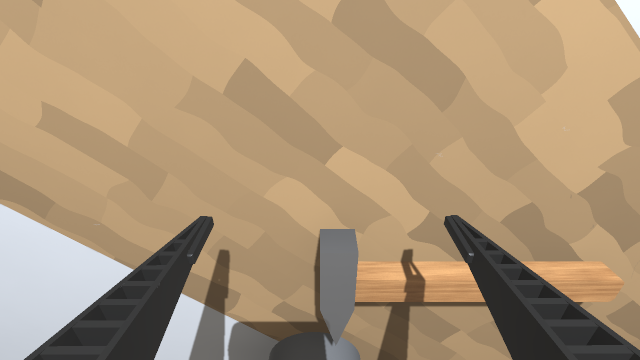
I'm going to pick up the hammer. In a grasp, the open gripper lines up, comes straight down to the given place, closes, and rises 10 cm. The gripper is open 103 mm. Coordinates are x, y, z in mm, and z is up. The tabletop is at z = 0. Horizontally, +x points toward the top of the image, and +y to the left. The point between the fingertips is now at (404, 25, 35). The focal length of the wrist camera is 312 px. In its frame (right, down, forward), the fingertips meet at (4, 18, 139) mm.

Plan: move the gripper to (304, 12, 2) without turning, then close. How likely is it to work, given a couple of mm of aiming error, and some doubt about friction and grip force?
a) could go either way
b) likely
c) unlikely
b
